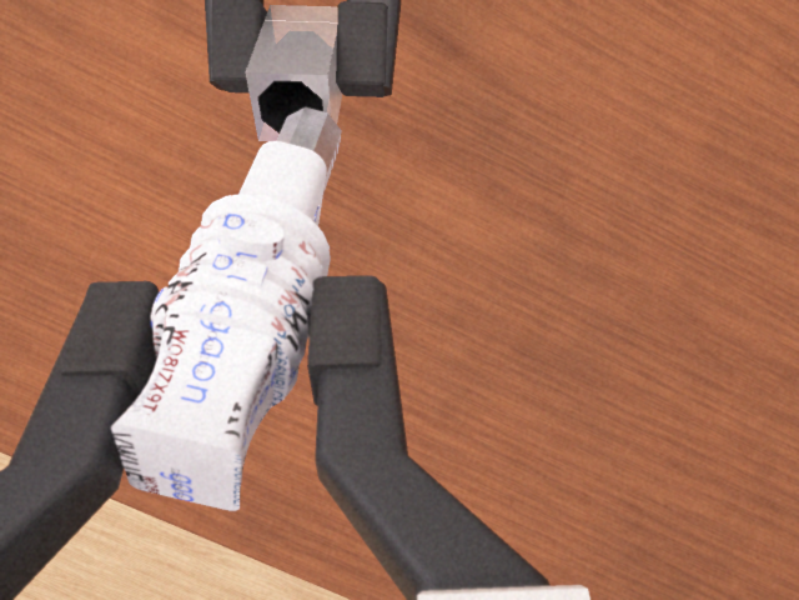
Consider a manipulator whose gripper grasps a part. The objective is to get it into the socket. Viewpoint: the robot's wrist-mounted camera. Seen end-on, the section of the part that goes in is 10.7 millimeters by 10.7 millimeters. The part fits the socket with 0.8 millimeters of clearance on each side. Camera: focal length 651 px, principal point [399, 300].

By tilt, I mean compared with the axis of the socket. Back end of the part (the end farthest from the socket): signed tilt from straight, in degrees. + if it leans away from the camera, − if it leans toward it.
2.6°
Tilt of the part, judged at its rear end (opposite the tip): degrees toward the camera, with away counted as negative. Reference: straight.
-2.6°
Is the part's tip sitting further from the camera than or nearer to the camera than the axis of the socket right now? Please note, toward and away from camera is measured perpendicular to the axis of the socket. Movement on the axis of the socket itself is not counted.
Further
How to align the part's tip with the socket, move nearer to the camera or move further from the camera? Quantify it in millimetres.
Nearer, 2.2 mm
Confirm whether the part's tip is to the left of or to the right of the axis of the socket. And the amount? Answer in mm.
Right, 5.1 mm
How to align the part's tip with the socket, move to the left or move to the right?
Left
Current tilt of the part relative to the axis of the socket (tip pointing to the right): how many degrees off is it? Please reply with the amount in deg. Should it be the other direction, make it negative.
5.8
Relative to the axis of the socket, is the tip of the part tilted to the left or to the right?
Right
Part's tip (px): [314, 131]
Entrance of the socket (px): [291, 109]
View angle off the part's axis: 39.5 deg
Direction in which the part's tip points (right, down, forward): [0.15, -0.76, 0.63]
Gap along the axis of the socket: 1.7 mm
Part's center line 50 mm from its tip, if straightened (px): [269, 339]
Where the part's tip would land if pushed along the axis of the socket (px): [315, 126]
